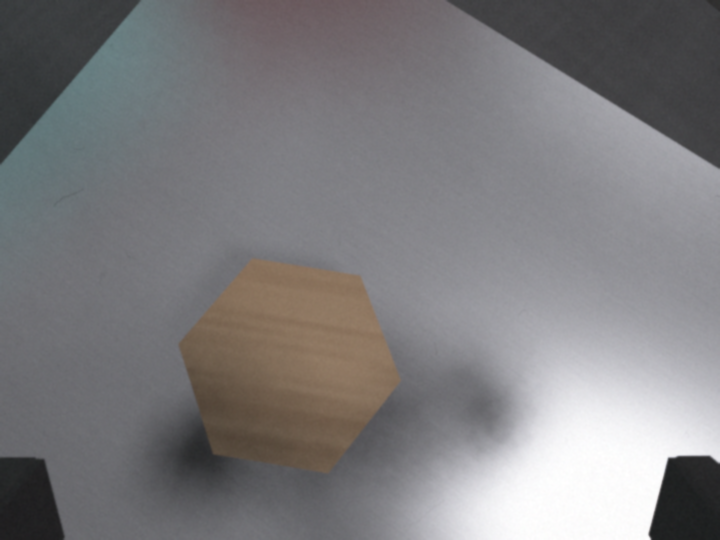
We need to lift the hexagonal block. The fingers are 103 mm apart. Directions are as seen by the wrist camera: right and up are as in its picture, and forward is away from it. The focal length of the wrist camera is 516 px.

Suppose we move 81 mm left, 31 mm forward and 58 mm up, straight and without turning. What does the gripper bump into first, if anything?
Nothing

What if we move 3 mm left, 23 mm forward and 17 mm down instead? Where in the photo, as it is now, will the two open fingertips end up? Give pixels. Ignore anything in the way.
(104, 530) and (580, 528)

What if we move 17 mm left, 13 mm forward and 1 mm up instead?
(9, 464) and (533, 462)
